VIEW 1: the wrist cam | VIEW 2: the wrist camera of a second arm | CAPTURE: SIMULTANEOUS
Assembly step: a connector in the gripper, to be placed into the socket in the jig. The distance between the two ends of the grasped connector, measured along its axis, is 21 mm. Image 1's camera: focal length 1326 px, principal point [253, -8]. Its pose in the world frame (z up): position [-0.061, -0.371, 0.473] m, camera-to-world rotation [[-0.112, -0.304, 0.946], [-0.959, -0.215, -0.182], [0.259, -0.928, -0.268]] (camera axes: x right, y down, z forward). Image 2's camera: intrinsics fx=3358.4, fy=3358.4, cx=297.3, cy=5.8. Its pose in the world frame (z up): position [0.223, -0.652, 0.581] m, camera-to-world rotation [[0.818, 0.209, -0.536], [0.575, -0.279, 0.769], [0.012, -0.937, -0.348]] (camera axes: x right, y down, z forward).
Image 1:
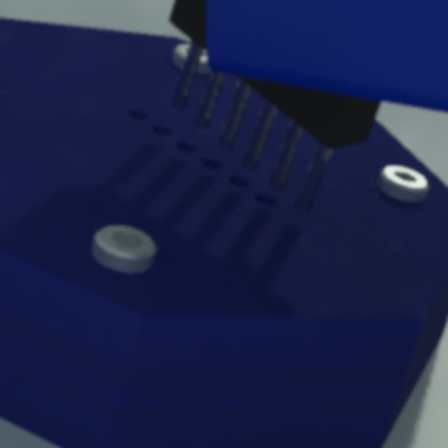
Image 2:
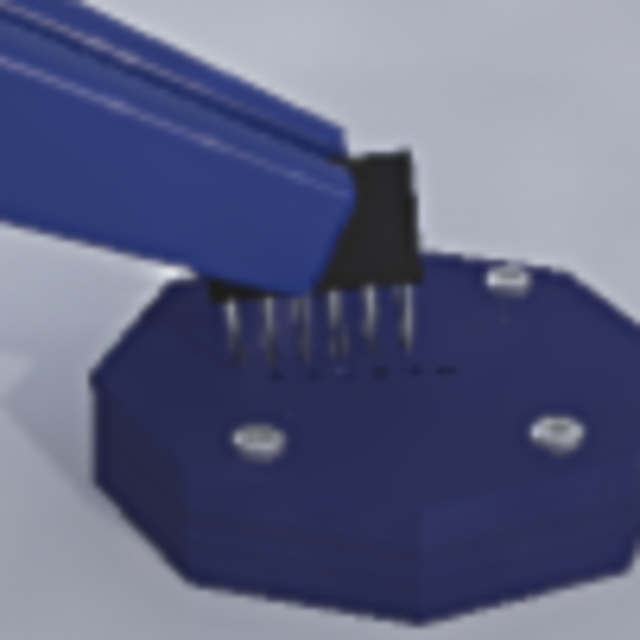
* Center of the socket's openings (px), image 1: [199, 155]
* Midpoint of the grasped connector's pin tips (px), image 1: [237, 155]
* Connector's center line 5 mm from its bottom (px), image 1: [253, 107]
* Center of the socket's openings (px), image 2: [361, 371]
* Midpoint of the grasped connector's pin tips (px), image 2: [322, 356]
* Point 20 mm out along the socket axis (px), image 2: [365, 194]
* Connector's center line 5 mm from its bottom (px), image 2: [318, 311]
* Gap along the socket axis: 2.0 mm
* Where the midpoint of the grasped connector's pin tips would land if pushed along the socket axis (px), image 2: [322, 374]
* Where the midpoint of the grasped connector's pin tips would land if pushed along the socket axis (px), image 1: [232, 175]

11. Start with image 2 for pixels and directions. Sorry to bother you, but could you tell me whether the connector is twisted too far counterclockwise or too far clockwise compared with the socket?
Clockwise

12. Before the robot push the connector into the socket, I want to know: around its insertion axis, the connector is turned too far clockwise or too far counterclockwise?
Too far clockwise

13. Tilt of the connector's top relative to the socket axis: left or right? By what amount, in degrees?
5.9° left

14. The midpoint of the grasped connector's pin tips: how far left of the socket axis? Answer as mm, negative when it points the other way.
+4.1

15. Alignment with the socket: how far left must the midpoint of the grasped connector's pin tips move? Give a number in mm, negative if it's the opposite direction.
-4.1

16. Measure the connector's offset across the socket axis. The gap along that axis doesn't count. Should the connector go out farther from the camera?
Yes

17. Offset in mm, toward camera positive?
0.7 mm

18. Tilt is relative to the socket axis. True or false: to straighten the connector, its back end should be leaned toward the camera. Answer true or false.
true

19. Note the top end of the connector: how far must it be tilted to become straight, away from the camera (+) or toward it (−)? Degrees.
-3.0°
